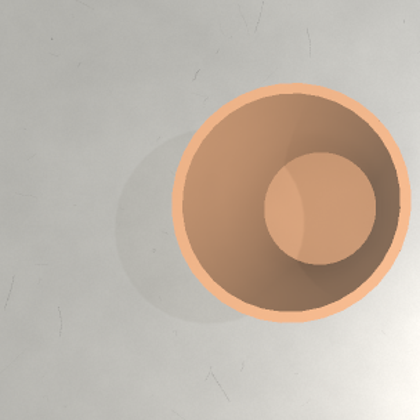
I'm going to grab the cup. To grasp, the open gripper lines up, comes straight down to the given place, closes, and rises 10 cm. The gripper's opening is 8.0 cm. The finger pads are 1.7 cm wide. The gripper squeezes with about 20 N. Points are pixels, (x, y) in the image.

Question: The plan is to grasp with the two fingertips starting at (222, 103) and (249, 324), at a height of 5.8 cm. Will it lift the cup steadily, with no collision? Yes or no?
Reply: Yes
